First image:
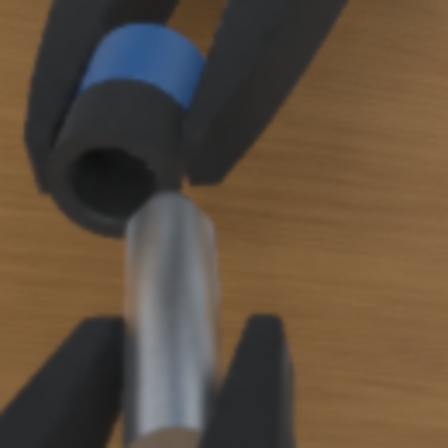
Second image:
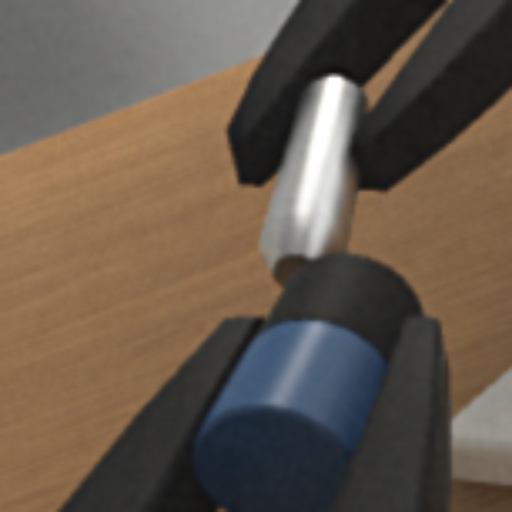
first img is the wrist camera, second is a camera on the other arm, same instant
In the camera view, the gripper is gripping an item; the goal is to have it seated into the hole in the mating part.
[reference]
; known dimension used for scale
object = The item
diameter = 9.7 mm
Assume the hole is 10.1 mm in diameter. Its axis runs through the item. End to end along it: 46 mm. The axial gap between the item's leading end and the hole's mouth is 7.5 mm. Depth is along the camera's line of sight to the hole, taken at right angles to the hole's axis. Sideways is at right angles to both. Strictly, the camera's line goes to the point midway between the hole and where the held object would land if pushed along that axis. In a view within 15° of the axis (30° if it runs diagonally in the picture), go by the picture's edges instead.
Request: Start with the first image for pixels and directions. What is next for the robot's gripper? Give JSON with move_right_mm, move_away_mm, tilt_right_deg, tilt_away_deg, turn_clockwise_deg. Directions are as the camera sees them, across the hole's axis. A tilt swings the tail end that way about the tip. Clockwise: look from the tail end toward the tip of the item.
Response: {"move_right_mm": -7.0, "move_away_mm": 4.5, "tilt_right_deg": -9, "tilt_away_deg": 4, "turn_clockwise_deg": 0}

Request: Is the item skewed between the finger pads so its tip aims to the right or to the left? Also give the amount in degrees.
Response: 15 degrees left
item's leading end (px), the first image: (170, 209)
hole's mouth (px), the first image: (112, 186)
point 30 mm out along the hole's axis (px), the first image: (59, 335)
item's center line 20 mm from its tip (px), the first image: (172, 306)
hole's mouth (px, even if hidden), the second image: (353, 314)
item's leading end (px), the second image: (297, 273)
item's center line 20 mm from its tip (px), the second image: (315, 195)
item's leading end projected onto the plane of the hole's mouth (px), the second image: (277, 307)
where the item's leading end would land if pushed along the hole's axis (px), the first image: (180, 176)

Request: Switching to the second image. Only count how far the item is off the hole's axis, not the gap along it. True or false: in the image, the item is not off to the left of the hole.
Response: False

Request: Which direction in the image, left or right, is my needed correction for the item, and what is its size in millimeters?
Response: Right, 7.4 mm
